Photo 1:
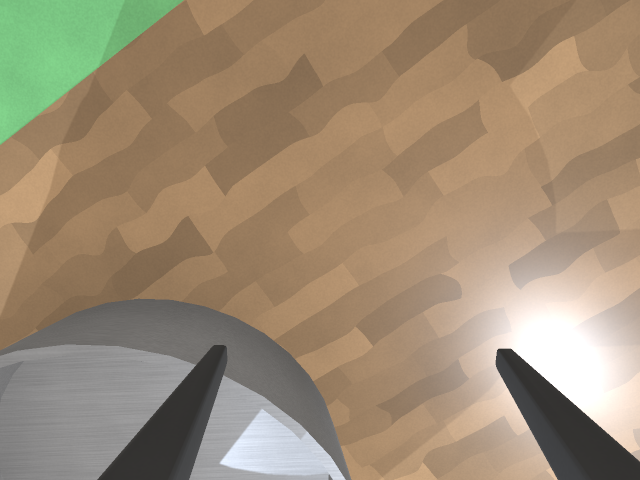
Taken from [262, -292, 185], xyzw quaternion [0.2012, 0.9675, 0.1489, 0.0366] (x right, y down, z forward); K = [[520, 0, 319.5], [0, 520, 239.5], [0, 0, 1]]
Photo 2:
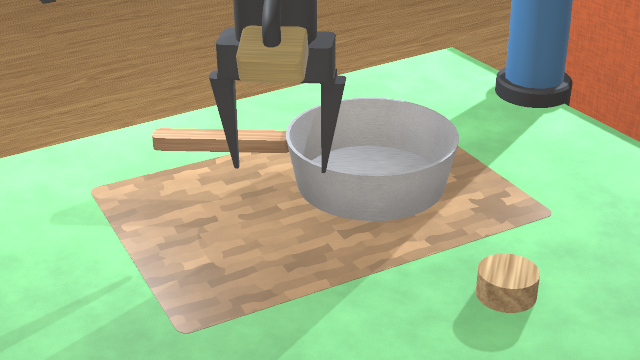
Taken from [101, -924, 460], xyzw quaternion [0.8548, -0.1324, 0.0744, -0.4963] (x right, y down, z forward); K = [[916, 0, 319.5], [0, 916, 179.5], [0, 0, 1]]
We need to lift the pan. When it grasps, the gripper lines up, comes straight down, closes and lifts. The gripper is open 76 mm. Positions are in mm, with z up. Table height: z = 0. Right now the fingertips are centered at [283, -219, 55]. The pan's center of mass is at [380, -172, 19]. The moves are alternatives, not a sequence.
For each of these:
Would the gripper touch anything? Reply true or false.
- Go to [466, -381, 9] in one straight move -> true
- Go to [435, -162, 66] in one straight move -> false
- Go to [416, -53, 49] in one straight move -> true
